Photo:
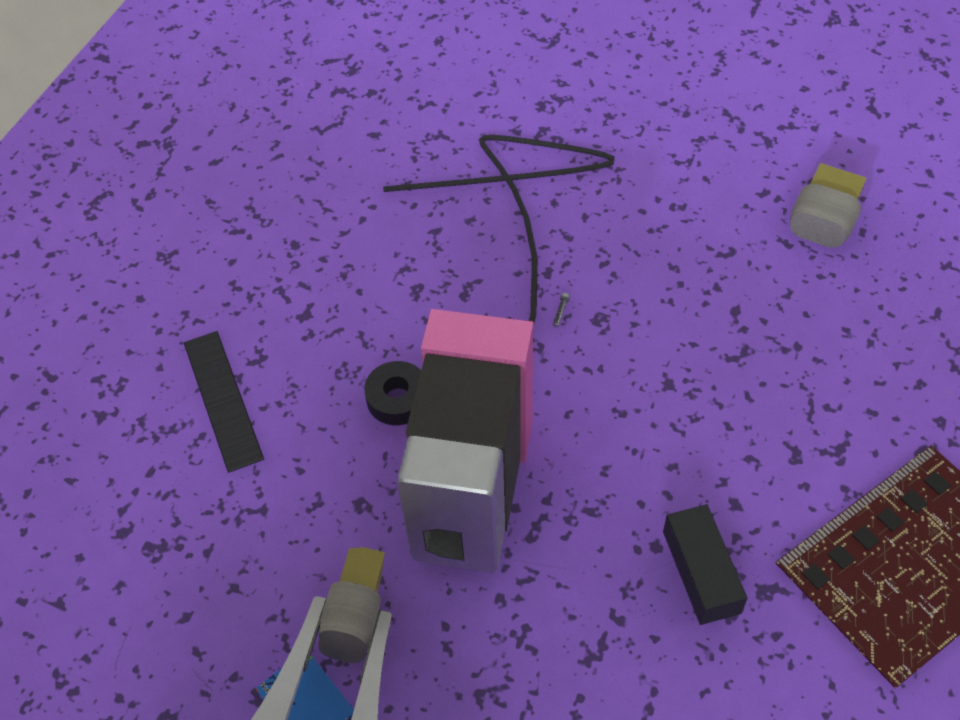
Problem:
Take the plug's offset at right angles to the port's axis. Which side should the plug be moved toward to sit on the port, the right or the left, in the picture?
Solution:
right
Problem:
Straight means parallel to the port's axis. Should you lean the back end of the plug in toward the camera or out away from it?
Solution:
away
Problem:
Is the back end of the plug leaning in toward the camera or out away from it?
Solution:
toward
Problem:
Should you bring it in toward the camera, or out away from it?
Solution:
In toward the camera
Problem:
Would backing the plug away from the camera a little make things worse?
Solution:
Yes
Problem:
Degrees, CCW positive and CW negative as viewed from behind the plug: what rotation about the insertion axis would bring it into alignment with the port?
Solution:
8.8°
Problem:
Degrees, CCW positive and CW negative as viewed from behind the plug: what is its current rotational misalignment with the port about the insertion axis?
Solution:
-8.8°
